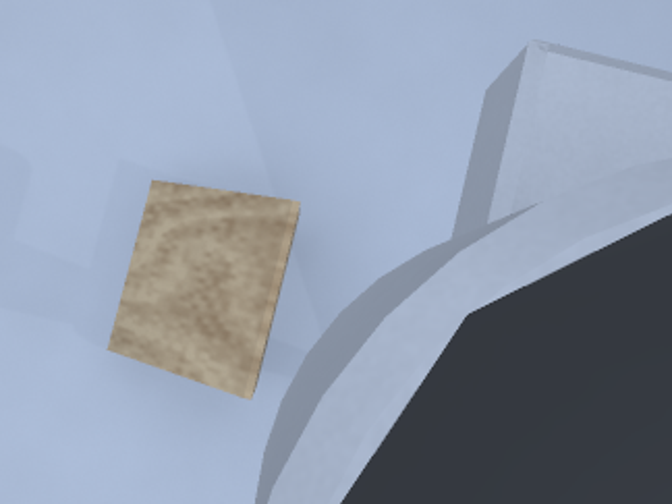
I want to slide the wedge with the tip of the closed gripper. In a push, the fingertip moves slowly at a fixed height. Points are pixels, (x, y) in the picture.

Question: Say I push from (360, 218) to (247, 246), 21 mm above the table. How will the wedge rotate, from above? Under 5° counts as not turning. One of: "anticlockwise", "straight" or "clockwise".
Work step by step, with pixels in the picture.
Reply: In the picture, it goes mostly left.
The center of mass is at (221, 286).
The push's line passes above the center of mass.
Pushing left, above the center of mass, turns it counterclockwise.
Answer: anticlockwise
